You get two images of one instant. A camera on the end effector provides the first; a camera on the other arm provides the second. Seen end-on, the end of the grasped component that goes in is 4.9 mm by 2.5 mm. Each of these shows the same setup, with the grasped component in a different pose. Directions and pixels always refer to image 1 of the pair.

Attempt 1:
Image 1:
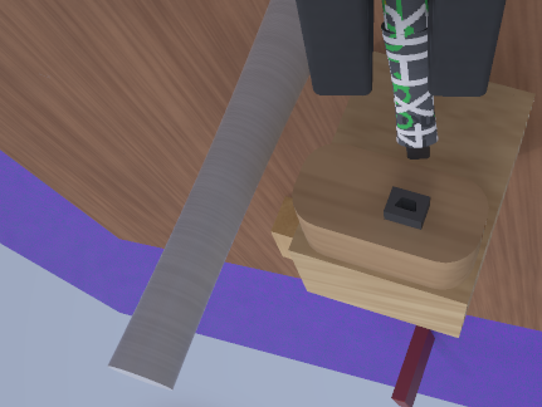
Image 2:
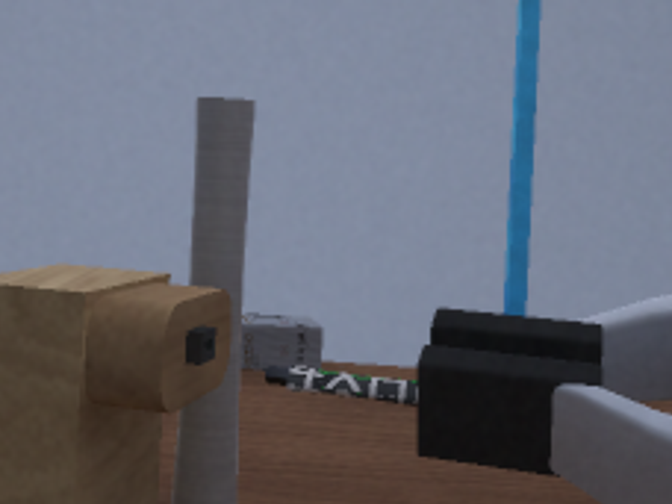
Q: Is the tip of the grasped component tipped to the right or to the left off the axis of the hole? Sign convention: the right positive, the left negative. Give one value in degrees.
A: 4

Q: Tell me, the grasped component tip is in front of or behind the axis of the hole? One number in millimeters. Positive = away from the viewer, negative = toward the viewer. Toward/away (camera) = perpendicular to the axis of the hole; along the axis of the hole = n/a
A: 3.9

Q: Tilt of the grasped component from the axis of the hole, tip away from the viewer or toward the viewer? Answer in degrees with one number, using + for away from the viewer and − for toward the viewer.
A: -3

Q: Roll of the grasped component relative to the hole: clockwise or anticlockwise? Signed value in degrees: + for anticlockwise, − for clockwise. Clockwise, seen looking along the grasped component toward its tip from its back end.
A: 18
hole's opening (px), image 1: (407,204)

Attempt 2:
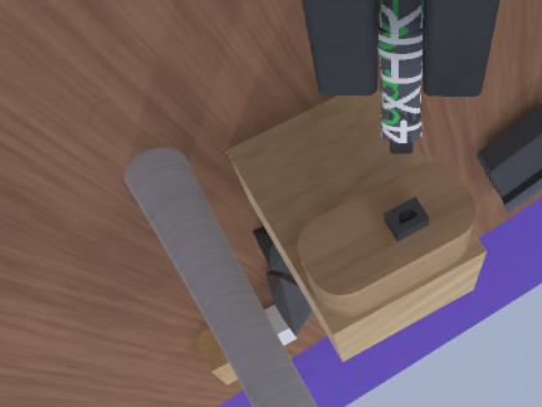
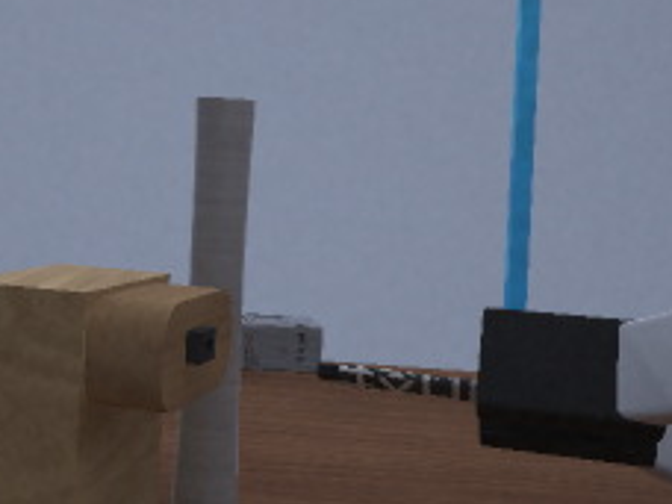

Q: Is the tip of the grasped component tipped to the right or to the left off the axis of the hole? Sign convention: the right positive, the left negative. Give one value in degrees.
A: 1

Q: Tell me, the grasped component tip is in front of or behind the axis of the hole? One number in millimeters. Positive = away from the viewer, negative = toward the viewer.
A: 2.4

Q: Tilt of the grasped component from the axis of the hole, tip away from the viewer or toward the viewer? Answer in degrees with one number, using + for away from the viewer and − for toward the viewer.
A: 0

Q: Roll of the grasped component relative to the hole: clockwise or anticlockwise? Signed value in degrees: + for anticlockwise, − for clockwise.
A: -31
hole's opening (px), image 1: (406,215)

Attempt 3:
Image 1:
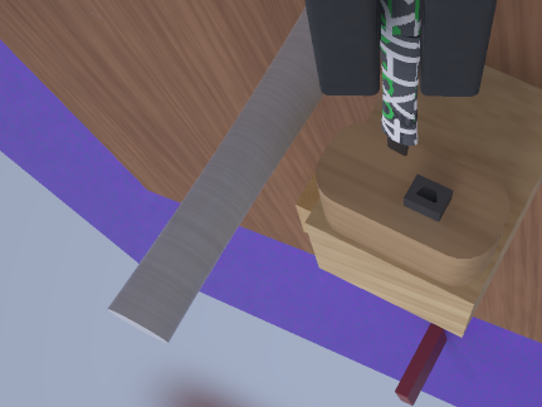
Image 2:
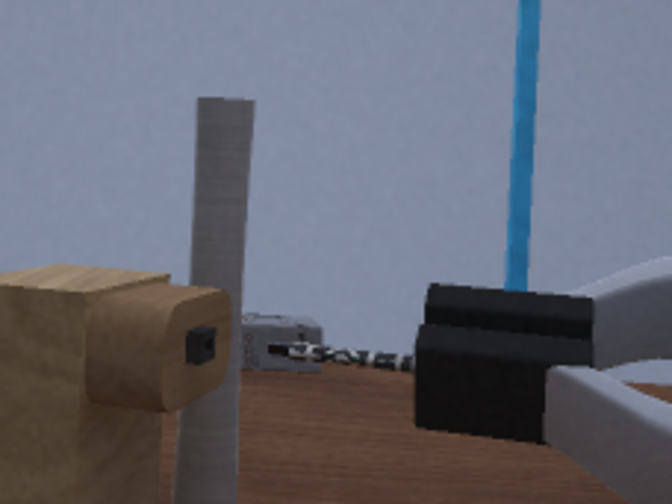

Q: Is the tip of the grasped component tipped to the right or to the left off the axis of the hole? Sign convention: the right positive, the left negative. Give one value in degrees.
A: 0

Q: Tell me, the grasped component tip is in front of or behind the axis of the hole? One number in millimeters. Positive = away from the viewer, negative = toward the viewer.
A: 3.6

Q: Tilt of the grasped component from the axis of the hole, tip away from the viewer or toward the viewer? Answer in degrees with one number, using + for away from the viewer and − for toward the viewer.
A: 0

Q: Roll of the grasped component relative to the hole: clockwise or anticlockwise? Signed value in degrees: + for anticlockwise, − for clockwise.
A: -4
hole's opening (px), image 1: (428,193)

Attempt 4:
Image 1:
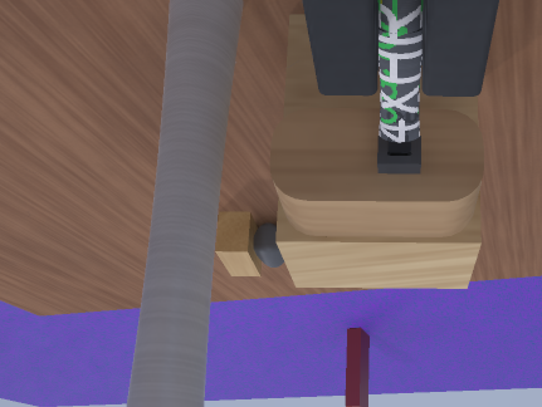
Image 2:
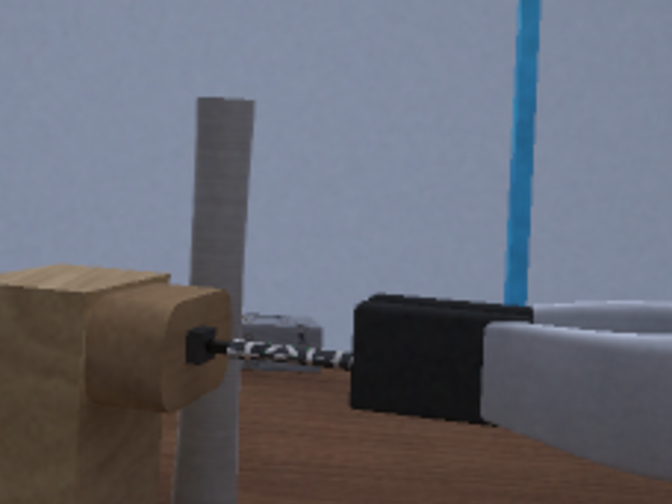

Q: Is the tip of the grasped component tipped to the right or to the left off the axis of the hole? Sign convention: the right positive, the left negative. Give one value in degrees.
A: 0

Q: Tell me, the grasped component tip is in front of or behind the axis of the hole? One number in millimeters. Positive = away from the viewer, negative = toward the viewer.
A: 0.0

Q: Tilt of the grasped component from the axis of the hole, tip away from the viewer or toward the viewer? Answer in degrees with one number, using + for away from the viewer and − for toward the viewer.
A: 0

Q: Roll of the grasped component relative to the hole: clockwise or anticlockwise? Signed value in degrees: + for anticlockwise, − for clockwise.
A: 0
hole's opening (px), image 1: (399,149)

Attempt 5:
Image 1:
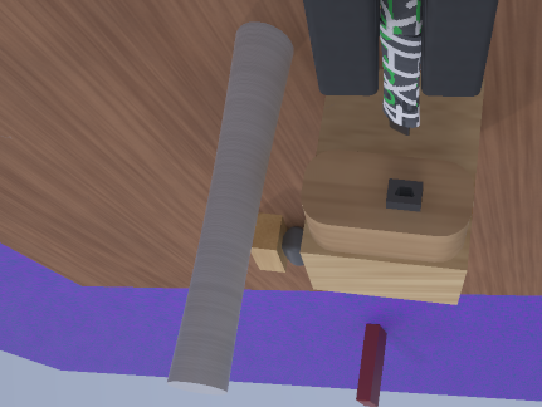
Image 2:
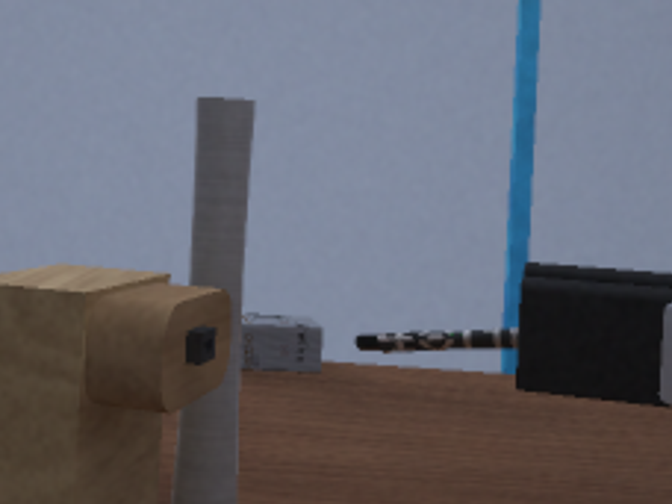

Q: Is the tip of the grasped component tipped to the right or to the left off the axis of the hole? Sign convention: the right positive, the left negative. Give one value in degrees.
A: 0

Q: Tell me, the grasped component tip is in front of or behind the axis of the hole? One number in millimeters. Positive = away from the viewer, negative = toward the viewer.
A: -3.6

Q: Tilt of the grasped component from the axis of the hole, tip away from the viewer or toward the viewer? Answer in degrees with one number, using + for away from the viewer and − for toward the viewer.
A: 8

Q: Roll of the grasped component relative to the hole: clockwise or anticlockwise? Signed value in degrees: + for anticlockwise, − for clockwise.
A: -21
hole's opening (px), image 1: (404,191)

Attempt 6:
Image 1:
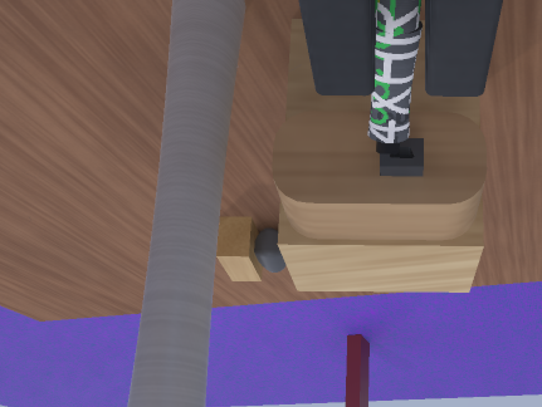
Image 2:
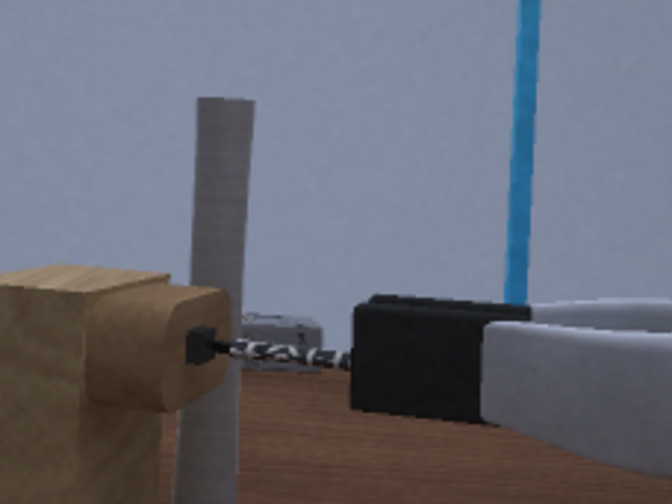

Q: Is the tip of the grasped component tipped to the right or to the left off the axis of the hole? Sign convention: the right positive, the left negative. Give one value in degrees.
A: -3

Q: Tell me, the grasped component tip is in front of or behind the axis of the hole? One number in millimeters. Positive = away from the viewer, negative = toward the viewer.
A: 0.4

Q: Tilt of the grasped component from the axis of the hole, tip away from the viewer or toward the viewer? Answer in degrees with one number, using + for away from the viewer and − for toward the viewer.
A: 0

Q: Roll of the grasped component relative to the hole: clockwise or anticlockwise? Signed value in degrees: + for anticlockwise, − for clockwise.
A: 0
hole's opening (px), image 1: (401,152)
